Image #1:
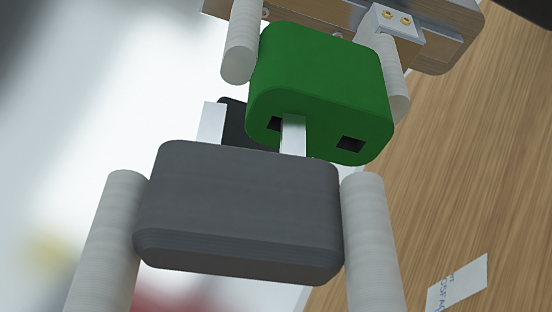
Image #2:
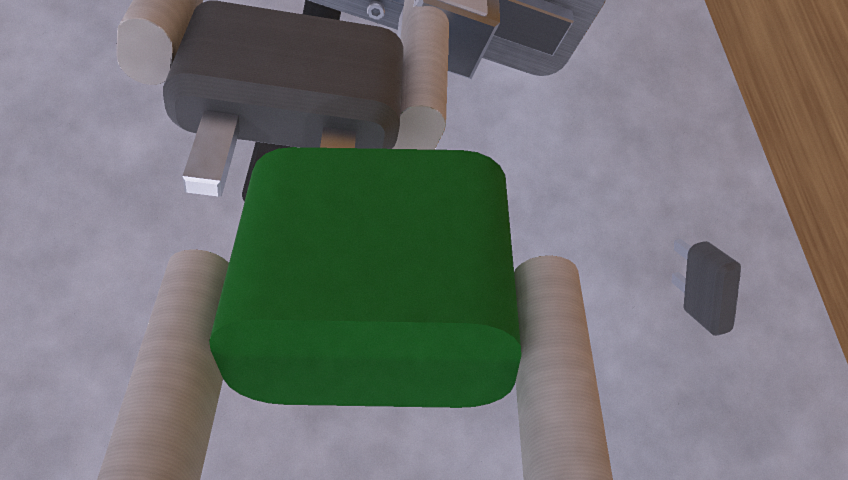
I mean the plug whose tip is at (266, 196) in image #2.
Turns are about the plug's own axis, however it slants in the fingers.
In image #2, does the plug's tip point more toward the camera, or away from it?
Toward
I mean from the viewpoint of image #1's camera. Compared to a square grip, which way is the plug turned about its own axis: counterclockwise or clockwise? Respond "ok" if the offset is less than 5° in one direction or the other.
Clockwise
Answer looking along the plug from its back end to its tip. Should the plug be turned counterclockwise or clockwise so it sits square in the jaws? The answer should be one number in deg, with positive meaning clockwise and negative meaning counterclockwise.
-9.6
